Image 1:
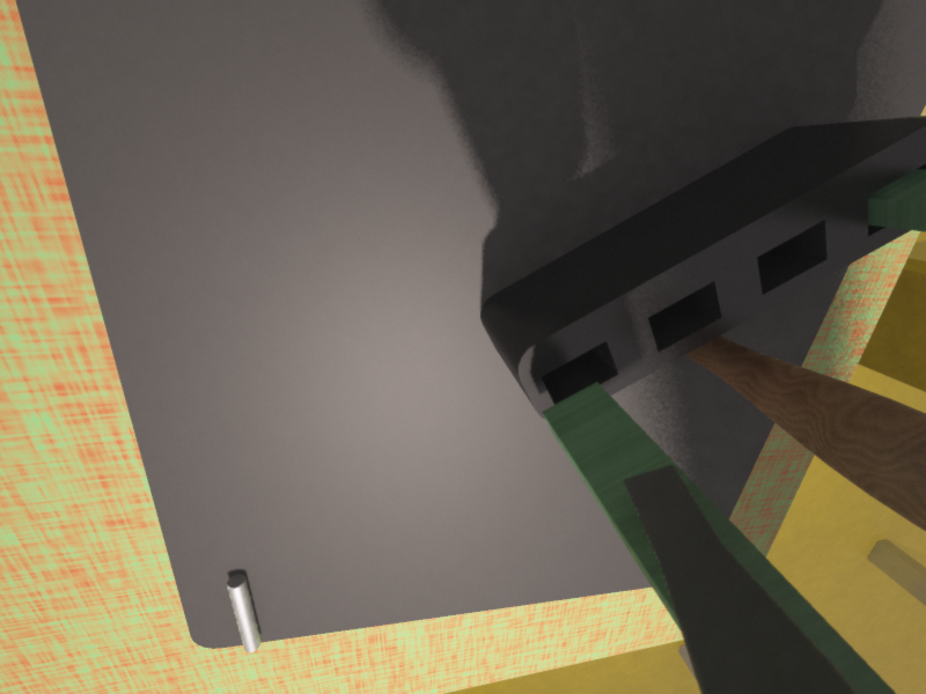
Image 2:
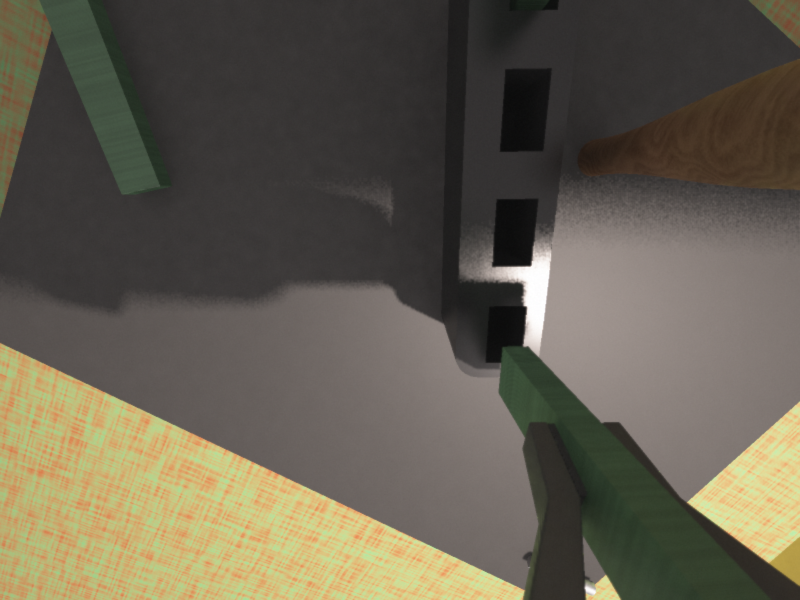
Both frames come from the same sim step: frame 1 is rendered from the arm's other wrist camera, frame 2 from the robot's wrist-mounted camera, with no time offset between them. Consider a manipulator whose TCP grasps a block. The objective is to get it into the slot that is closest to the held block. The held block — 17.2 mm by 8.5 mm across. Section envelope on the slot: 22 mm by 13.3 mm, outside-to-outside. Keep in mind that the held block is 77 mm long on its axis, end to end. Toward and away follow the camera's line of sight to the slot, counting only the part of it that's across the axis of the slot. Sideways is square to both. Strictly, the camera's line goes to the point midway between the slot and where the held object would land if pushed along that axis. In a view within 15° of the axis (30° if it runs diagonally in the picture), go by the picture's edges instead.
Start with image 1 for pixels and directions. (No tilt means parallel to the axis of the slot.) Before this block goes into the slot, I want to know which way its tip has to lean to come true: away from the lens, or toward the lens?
Away from the lens
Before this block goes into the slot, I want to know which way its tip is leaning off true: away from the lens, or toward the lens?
Toward the lens
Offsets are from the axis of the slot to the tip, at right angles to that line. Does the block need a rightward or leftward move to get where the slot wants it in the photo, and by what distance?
Rightward, 7 mm
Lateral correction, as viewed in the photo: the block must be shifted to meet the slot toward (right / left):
Right
